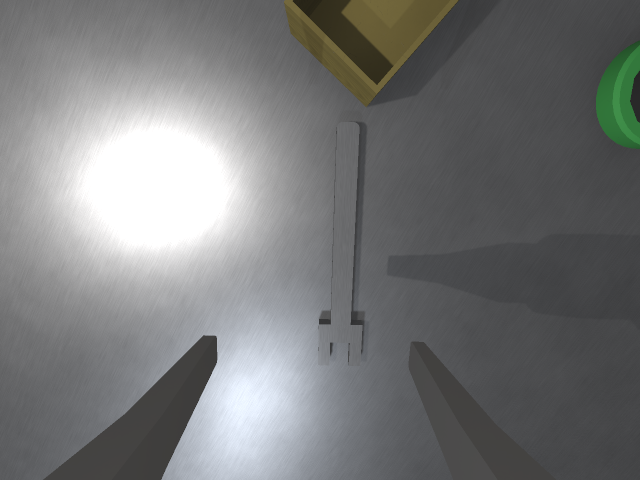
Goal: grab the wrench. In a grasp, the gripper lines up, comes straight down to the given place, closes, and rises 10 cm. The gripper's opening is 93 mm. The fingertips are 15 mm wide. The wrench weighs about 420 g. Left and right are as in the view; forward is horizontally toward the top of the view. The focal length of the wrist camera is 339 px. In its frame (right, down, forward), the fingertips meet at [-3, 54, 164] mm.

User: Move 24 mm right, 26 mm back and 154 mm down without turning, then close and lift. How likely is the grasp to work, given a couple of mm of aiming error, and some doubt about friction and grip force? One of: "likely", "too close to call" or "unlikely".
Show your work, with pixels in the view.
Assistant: Open fingertips: [292, 286] and [390, 289]
Their height above the table: 6 mm
Way in: clear.
The fingers overlap it by 5 mm from their tips.
Width at the pads: 18 mm
Once gripped, the pads press on it head-on.
Weight: about 420 g
Center of mass: [342, 263], 24 mm horizontally from the middle of where it's gripped
The pads can hold that.
Answer: likely
